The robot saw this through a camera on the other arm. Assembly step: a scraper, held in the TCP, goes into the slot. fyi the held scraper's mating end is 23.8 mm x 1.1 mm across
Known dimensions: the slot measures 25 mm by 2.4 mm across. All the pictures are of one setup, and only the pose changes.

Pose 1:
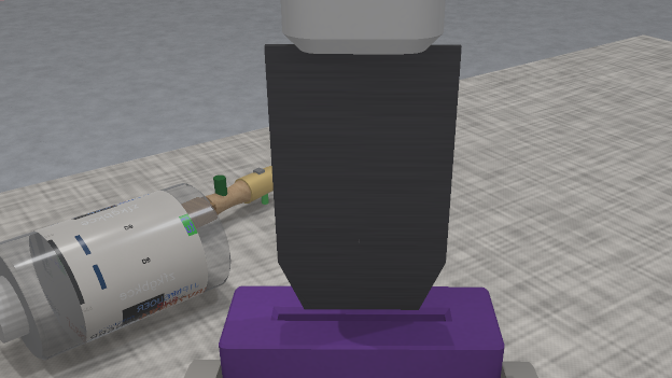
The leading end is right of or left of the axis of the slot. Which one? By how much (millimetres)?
0.0 mm

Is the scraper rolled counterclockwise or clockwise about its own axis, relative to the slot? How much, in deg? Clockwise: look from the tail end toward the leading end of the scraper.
0 degrees

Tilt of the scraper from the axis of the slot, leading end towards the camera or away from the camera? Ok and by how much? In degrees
0 degrees

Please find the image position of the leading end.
(361, 308)

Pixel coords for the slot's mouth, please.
(361, 313)

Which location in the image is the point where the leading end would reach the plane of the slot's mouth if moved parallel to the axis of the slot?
(361, 313)

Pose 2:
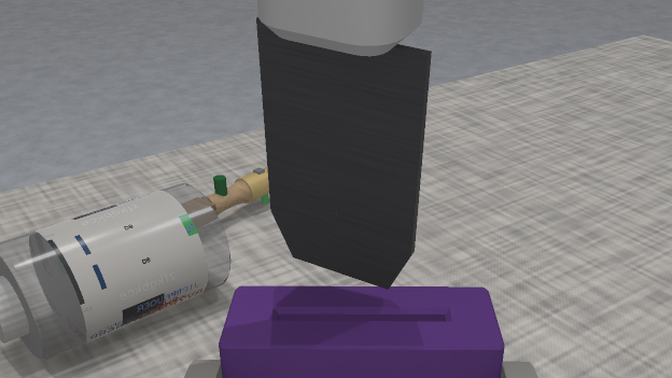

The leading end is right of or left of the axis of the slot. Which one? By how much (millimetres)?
left, 3.2 mm

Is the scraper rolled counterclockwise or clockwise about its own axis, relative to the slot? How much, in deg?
clockwise, 27 degrees

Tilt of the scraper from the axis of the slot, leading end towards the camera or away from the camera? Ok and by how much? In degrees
away, 10 degrees

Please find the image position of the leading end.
(340, 272)

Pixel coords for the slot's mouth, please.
(361, 313)

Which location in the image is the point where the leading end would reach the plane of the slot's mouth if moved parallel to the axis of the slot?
(340, 286)

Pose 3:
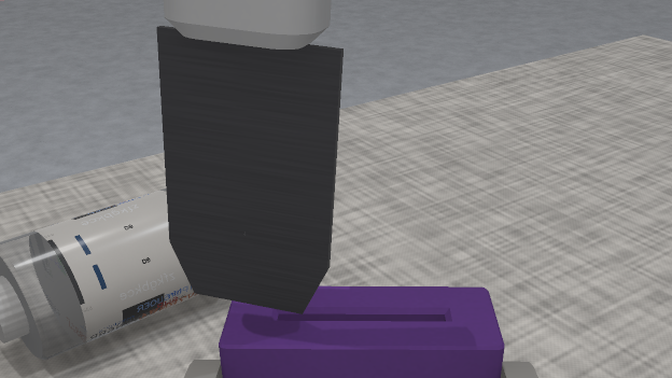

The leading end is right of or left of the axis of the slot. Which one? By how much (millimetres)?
left, 16.6 mm

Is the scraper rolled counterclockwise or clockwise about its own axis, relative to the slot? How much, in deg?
clockwise, 14 degrees

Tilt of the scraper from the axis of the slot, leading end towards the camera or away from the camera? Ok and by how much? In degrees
towards, 1 degree

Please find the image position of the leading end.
(248, 302)

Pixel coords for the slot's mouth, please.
(361, 313)

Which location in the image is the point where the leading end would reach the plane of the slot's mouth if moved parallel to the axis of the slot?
(249, 312)

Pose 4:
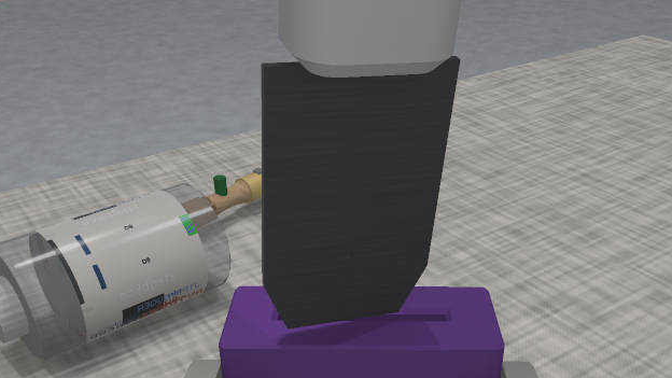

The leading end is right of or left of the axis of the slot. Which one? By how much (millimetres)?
left, 2.6 mm

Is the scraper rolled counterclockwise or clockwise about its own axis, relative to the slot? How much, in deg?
counterclockwise, 20 degrees

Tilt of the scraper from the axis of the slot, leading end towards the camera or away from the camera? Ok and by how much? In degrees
away, 5 degrees

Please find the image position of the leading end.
(343, 319)

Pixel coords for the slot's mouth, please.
(361, 313)

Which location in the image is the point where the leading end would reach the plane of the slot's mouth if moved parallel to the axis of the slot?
(343, 323)

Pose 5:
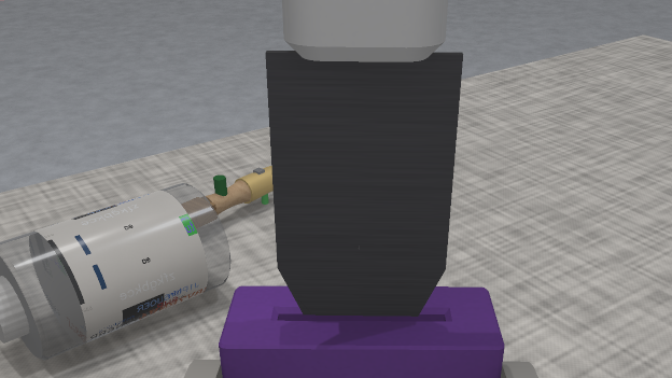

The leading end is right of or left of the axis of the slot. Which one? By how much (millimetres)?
left, 0.1 mm

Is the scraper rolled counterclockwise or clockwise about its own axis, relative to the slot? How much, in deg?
0 degrees

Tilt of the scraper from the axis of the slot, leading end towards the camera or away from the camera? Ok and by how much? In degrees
0 degrees

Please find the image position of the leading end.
(360, 314)

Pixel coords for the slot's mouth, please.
(361, 313)

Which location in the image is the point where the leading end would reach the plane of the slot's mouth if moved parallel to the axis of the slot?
(360, 315)

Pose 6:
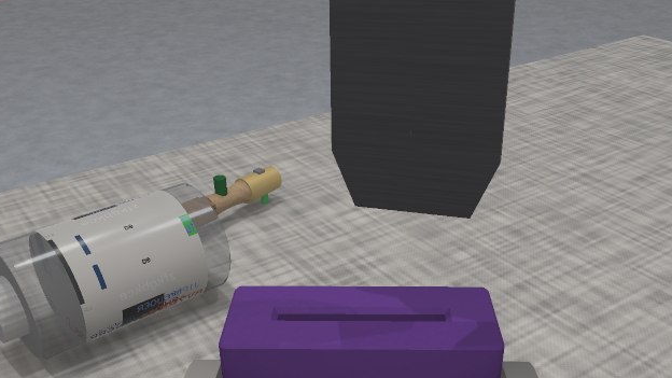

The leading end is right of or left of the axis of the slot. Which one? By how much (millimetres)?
right, 6.9 mm

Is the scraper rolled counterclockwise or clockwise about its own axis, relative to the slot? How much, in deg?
clockwise, 18 degrees

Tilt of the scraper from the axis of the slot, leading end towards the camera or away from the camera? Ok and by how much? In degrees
towards, 5 degrees

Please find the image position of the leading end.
(411, 211)

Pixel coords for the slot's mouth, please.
(361, 313)

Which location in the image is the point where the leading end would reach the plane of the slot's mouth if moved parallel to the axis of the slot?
(407, 299)

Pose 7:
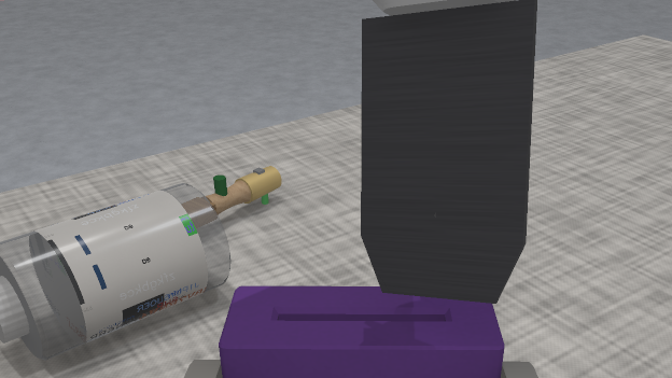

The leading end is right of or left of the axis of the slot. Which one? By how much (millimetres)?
right, 10.7 mm

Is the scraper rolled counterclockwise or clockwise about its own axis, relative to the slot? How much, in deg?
clockwise, 30 degrees

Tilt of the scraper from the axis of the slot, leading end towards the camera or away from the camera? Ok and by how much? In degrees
towards, 21 degrees

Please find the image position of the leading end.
(437, 297)

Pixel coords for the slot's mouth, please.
(361, 313)

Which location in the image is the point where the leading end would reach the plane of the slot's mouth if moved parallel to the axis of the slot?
(434, 334)

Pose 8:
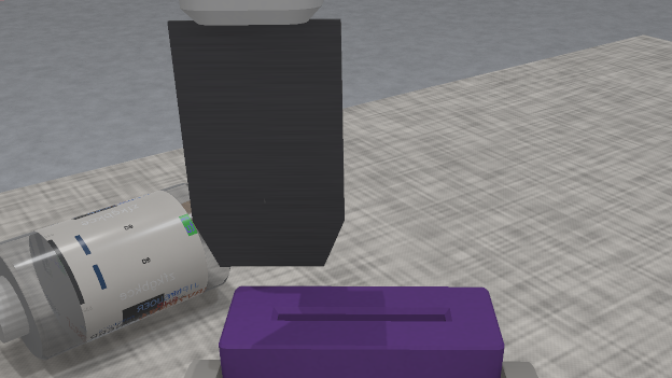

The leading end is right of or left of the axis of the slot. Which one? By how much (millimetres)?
left, 13.6 mm

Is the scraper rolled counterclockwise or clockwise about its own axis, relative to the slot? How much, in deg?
0 degrees

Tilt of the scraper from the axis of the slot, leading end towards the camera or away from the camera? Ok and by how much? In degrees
towards, 3 degrees

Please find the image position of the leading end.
(272, 265)

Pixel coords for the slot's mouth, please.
(361, 313)

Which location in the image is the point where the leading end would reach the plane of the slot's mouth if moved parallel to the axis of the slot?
(272, 273)
